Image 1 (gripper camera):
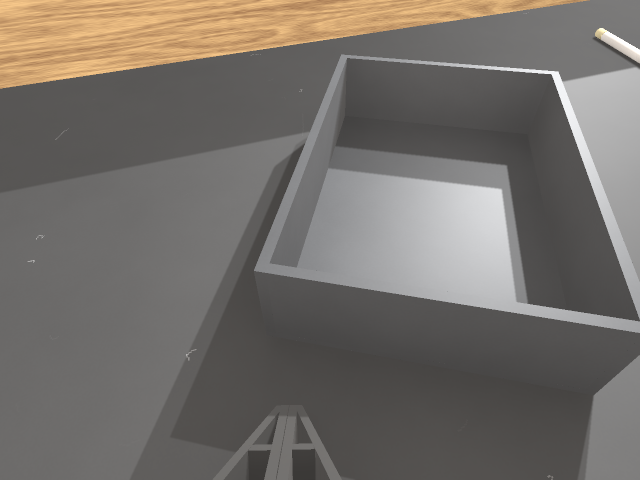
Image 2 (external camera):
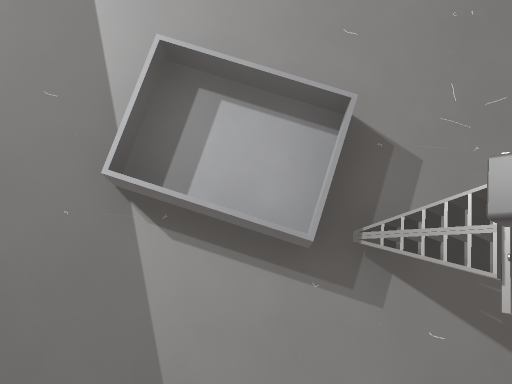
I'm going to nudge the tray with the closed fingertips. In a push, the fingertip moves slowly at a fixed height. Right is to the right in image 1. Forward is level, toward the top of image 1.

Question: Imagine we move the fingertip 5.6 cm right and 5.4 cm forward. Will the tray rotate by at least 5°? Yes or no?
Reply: Yes
